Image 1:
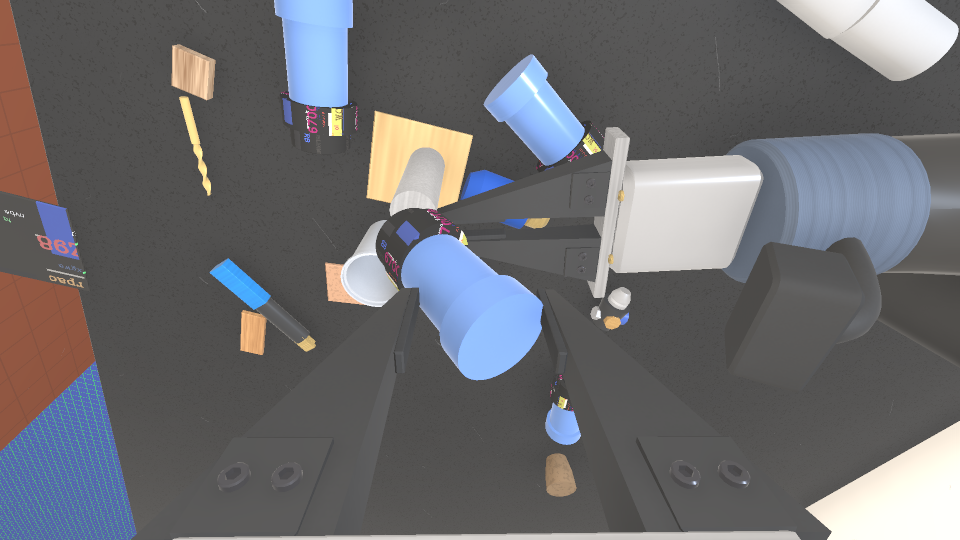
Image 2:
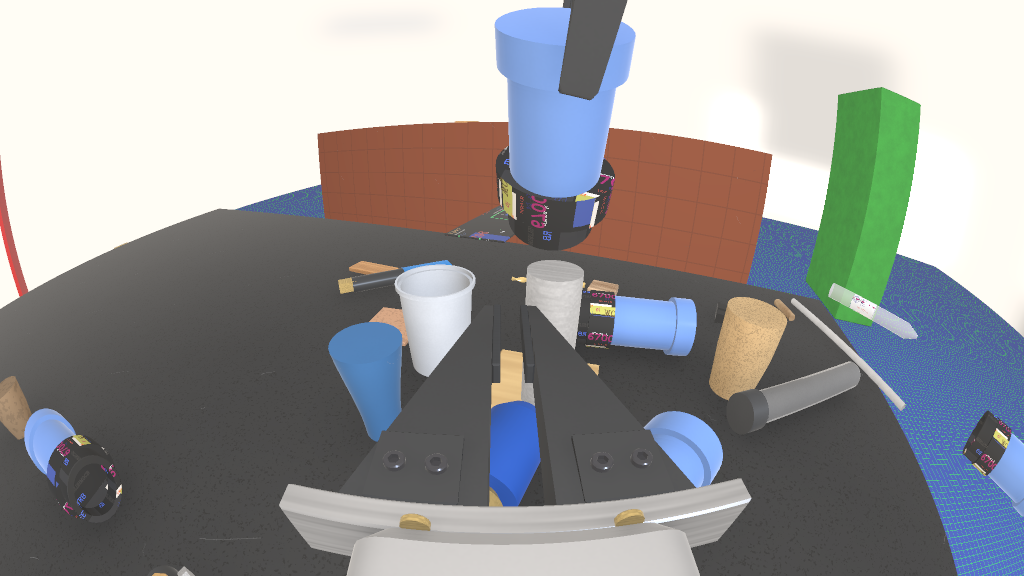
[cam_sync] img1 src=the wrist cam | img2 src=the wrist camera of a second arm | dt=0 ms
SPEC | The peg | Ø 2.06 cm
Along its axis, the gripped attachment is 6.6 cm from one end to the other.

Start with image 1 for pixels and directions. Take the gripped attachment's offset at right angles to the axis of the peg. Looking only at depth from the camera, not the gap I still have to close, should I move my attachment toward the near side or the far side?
Toward the near side.

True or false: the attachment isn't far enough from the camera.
False

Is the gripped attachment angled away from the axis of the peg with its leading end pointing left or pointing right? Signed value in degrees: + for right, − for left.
-31

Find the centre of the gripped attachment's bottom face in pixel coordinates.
(409, 240)

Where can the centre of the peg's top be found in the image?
(412, 212)

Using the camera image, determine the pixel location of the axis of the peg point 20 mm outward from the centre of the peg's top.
(406, 234)

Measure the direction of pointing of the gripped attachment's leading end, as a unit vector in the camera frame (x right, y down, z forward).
[-0.55, -0.49, 0.67]

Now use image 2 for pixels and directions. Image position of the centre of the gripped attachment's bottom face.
(550, 217)

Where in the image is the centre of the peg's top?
(555, 270)

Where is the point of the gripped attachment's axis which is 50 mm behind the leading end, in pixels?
(561, 83)

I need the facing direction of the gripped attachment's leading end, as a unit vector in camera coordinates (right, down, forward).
[0.02, 0.53, 0.85]

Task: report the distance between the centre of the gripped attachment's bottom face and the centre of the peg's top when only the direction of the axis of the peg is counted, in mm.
19.4 mm

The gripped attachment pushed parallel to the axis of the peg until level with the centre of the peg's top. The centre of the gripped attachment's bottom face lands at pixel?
(547, 270)

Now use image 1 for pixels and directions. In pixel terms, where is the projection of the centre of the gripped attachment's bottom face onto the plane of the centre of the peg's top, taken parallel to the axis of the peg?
(415, 218)
